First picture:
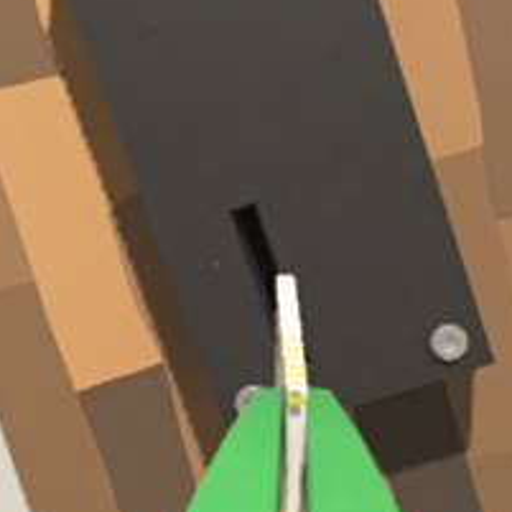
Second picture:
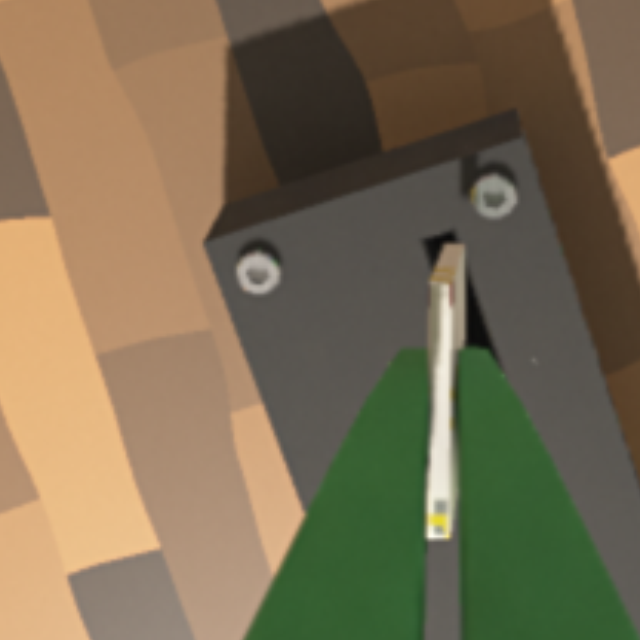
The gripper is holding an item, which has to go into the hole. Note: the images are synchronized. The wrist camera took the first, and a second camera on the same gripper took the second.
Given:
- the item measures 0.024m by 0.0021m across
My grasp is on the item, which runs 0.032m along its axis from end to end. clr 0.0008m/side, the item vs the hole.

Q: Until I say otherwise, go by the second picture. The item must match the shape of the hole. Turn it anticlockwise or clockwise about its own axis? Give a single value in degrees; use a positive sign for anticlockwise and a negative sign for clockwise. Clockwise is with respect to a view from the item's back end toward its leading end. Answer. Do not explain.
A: 19

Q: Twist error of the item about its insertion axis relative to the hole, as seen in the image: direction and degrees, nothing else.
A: clockwise 19°

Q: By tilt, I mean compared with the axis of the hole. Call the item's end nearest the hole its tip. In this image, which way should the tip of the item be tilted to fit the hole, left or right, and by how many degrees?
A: Left, 2 degrees

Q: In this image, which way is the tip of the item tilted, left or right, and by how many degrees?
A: Right, 2 degrees

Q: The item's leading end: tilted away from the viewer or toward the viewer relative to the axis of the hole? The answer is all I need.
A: away

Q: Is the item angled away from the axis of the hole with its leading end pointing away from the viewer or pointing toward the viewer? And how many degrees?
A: away, 9°

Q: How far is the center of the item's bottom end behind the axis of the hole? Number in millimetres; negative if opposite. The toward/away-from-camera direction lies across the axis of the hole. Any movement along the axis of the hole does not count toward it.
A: -4

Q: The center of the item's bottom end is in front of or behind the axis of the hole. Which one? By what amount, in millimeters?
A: in front, 4 mm
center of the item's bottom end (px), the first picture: [284, 358]
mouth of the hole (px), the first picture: [270, 289]
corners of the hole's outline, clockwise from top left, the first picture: [230, 213], [254, 205], [310, 365], [286, 372]
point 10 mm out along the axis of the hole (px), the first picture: [269, 307]
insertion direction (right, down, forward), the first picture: [0.07, -0.23, 0.97]
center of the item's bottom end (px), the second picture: [454, 351]
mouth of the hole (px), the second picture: [471, 331]
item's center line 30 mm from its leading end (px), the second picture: [440, 406]
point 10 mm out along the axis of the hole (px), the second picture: [472, 357]
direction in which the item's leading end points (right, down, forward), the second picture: [0.12, -0.08, 0.99]
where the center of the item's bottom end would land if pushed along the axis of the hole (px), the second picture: [453, 298]
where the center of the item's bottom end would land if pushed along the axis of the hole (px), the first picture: [285, 317]

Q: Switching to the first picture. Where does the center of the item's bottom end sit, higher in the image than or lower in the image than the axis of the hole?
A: lower

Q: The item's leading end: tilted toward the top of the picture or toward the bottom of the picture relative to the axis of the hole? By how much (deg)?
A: up, 9°

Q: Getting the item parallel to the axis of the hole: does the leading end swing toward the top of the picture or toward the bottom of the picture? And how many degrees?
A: down, 9°

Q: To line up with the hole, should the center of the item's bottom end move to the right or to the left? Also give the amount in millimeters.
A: left, 2 mm

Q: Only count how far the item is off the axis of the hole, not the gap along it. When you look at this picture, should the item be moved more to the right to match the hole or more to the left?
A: left
